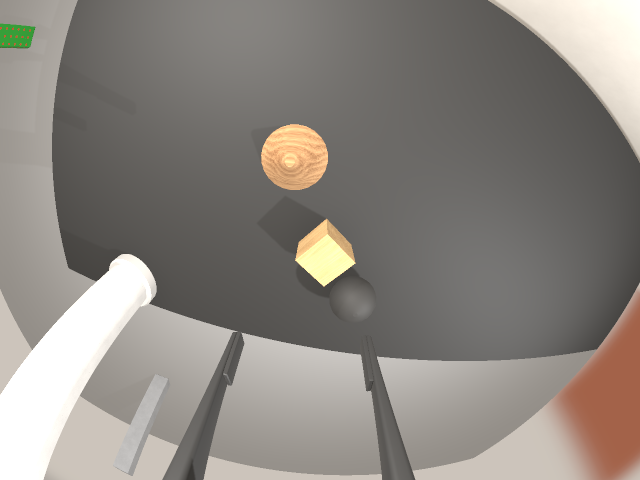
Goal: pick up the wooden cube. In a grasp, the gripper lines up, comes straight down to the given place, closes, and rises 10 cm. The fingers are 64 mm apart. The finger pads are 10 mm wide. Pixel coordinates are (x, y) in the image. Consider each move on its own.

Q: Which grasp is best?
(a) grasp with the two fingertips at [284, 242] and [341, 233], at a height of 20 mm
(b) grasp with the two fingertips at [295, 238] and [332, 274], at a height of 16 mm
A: (b)

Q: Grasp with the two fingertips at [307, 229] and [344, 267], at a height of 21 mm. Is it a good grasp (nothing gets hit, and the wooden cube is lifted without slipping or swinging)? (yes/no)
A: yes

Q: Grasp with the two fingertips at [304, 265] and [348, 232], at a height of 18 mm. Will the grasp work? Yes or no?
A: Yes

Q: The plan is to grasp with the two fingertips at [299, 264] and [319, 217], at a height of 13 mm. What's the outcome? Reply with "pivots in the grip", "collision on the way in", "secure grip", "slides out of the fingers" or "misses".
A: slides out of the fingers

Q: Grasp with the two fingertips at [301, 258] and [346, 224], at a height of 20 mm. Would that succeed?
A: Yes.

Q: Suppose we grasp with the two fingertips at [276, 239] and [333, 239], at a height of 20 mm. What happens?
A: A finger hits the wooden cube on the way in.

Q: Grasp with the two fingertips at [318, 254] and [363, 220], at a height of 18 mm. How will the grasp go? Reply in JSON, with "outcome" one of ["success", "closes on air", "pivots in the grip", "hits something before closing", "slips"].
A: {"outcome": "hits something before closing"}

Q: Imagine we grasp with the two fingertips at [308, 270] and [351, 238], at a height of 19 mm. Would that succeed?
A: Yes.

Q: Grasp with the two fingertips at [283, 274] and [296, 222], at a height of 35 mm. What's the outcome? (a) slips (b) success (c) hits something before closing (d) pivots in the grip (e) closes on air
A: e

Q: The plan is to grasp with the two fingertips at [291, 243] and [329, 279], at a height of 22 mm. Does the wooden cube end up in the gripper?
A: Yes
